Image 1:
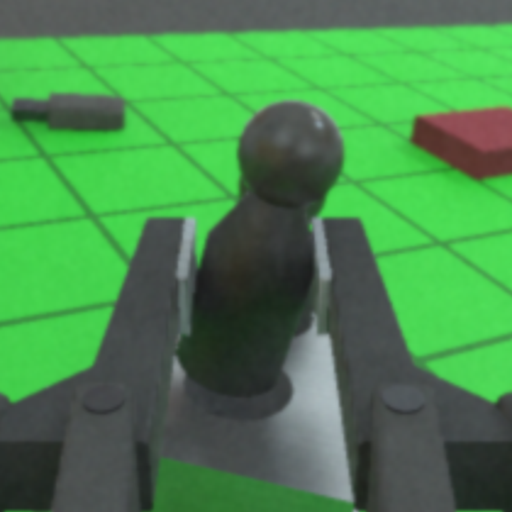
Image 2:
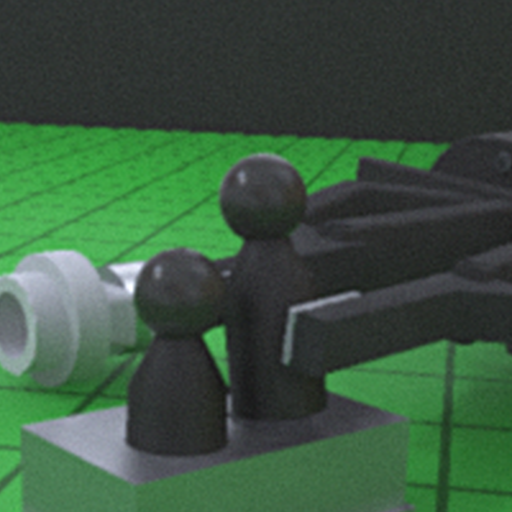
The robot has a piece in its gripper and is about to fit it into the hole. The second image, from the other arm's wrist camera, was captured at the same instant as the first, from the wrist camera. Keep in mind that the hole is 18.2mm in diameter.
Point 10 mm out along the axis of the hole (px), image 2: (279, 365)
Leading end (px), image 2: (279, 411)
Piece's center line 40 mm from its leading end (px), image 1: (293, 143)
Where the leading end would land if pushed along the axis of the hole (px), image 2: (279, 422)
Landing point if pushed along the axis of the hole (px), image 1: (226, 375)
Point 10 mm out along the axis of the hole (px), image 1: (245, 333)
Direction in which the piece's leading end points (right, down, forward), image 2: [0.09, 0.98, 0.19]
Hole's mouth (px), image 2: (277, 417)

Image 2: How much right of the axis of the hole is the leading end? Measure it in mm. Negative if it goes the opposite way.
0.4

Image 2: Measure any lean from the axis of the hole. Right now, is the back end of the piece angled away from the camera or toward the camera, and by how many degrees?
Away from the camera, 5 degrees

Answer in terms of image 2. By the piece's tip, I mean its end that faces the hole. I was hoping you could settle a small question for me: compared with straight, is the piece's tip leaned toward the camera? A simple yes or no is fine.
Yes
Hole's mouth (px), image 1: (238, 384)

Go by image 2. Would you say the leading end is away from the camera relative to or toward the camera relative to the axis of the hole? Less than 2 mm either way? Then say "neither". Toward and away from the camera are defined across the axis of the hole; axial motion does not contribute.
Toward

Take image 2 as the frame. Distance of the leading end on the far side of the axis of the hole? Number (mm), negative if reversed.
-3.0
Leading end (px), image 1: (227, 364)
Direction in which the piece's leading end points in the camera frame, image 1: [-0.25, 0.87, 0.42]

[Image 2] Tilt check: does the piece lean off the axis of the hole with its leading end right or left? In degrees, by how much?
Right, 7°

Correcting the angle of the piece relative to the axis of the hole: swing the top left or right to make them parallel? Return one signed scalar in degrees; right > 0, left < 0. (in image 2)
7
